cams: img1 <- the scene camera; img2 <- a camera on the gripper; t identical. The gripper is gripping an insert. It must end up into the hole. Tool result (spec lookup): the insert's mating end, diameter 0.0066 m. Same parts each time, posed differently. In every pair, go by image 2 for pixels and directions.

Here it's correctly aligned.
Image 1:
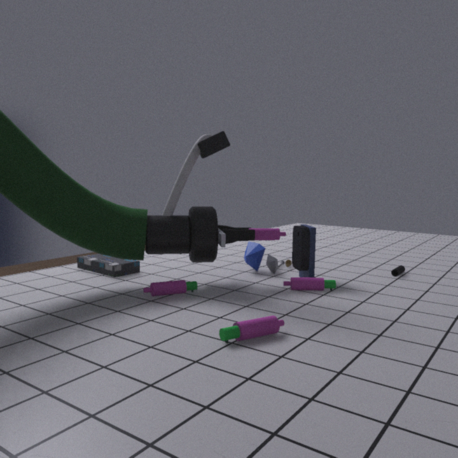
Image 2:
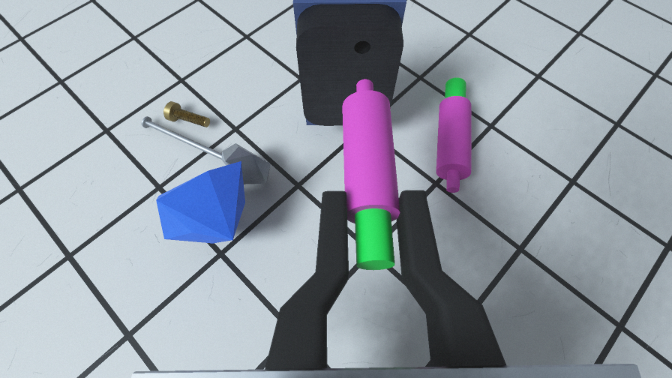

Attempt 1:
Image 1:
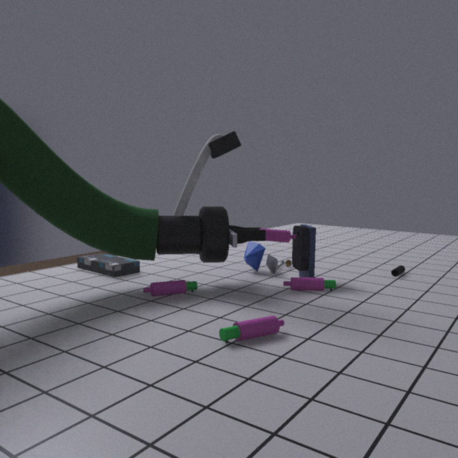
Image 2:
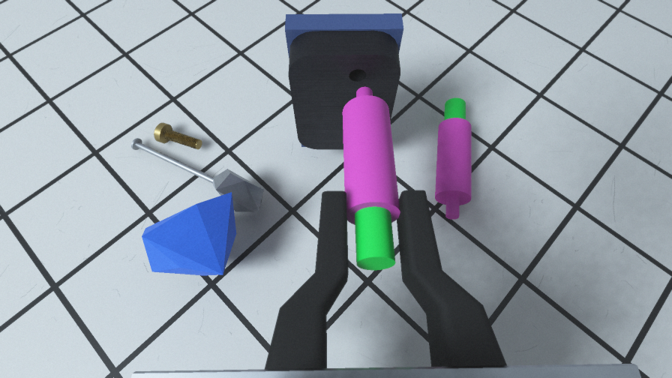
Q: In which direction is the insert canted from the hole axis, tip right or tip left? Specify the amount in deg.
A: 0 degrees

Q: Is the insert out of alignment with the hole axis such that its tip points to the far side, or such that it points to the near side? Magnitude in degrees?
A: Far side, 5 degrees

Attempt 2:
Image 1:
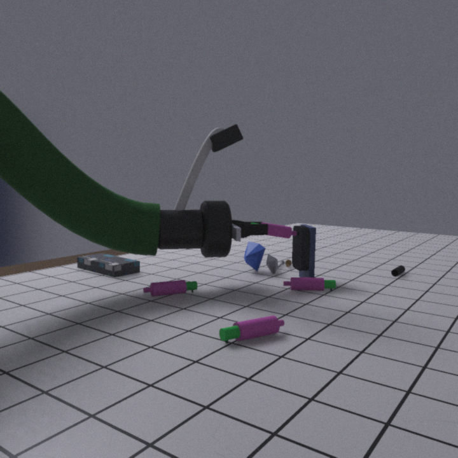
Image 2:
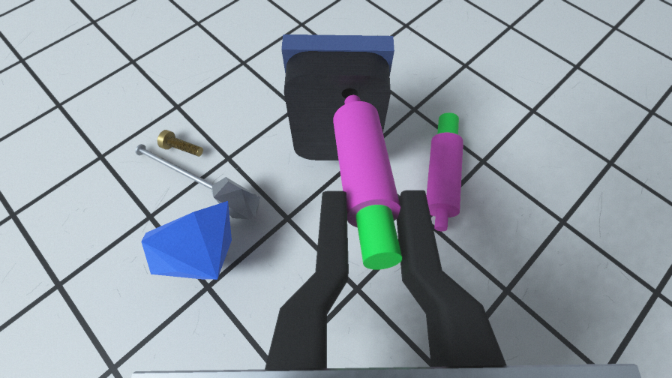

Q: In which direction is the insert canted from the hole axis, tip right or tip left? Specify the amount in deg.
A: Left, 7 degrees

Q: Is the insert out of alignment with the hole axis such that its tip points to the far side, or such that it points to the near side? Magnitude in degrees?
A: Far side, 9 degrees

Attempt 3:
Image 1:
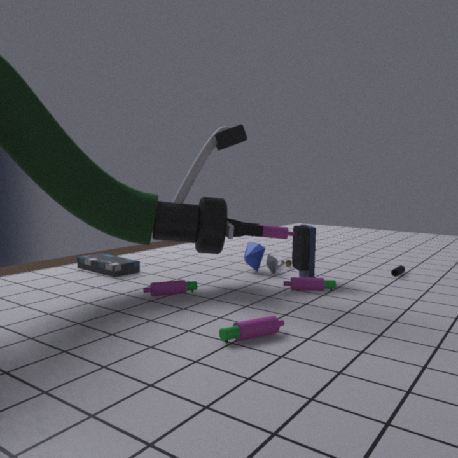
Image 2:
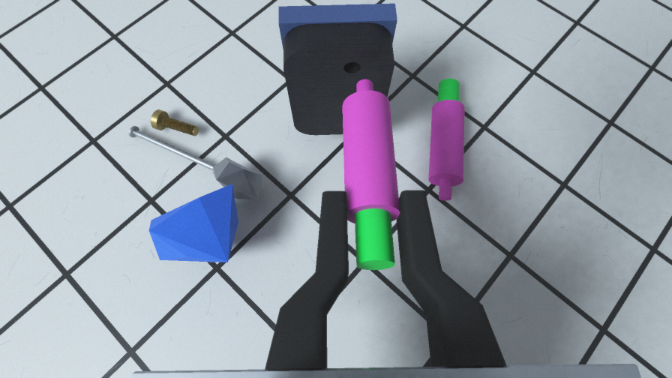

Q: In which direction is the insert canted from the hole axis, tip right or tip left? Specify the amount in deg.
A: Right, 1 degree

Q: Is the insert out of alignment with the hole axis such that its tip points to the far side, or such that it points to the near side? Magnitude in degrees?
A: Far side, 6 degrees

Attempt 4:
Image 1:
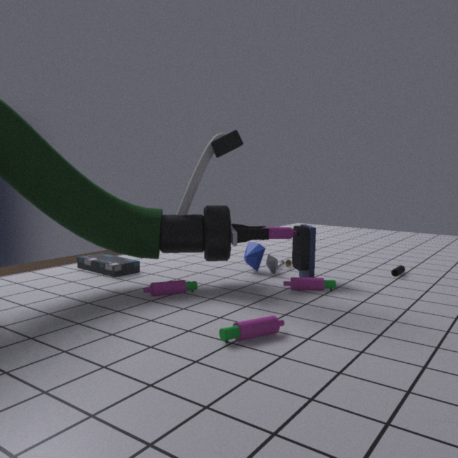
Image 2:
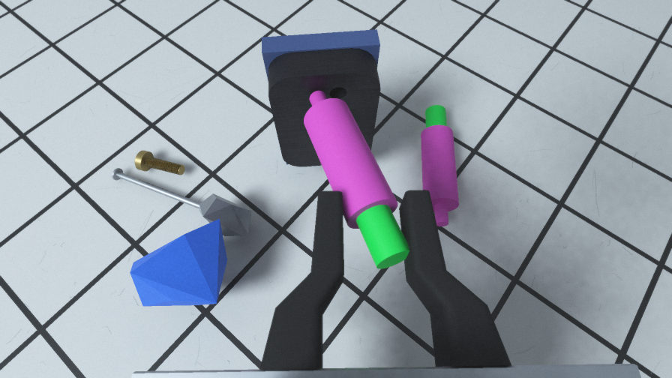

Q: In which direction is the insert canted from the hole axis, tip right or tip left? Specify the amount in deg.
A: Left, 15 degrees

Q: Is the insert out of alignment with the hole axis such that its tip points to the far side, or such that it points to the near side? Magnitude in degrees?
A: Far side, 2 degrees
